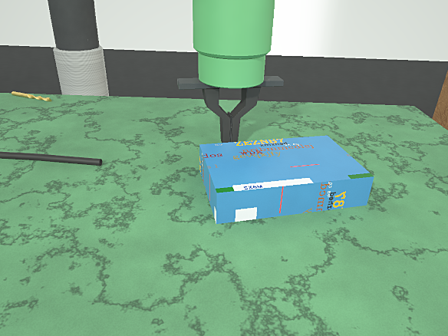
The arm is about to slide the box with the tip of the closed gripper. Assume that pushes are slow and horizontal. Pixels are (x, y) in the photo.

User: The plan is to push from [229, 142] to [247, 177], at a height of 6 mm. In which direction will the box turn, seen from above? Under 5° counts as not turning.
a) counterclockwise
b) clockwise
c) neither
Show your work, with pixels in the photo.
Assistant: In the photo, it goes mostly down.
The center of mass is at [279, 173]. Projected to the push's height, it's at [278, 180].
The push's line passes left of the center of mass.
Pushing down, left of the center of mass, turns it counterclockwise.
Answer: a
